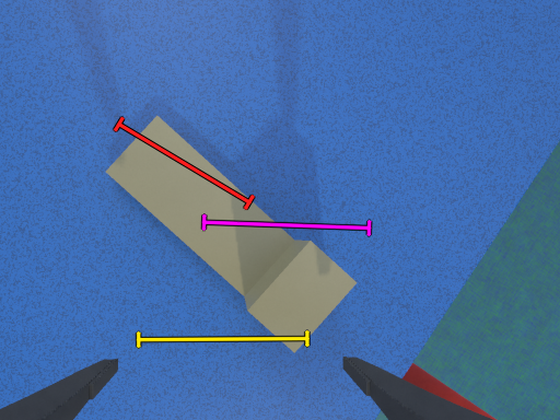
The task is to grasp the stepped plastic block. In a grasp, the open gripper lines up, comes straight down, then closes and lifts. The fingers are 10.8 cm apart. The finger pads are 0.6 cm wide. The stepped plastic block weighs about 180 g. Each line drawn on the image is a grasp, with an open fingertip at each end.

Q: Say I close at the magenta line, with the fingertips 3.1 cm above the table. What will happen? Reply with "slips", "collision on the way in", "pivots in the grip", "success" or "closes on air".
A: closes on air
